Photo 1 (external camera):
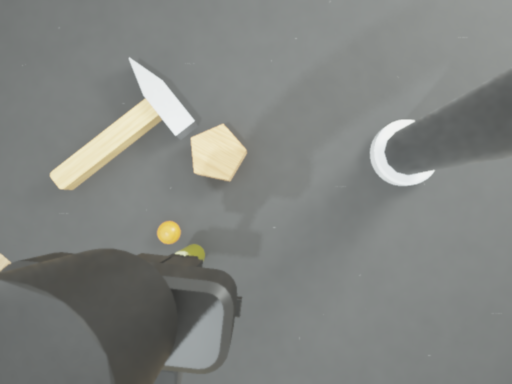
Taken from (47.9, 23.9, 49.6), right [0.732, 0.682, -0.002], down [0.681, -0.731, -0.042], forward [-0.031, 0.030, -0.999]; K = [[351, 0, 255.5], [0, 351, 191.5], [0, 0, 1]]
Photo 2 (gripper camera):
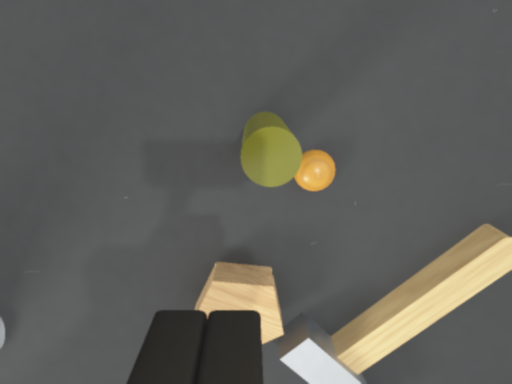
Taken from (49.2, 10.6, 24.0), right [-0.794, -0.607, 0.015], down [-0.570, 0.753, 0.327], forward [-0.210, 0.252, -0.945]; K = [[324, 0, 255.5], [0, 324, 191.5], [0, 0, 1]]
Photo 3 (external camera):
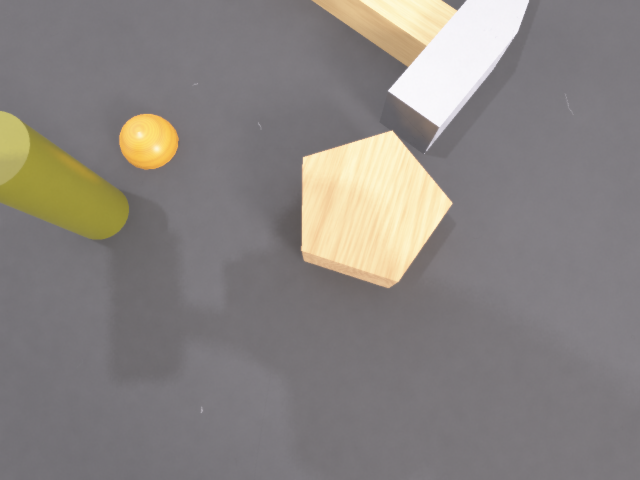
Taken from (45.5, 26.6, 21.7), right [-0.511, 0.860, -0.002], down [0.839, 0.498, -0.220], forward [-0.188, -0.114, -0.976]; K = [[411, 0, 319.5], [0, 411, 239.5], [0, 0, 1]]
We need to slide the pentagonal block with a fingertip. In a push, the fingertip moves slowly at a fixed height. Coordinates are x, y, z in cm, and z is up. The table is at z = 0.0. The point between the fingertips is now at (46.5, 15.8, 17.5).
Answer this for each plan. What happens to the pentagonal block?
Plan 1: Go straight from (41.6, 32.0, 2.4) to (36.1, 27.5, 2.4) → It slides, and turns counterclockwise by about 30° (seen from above).
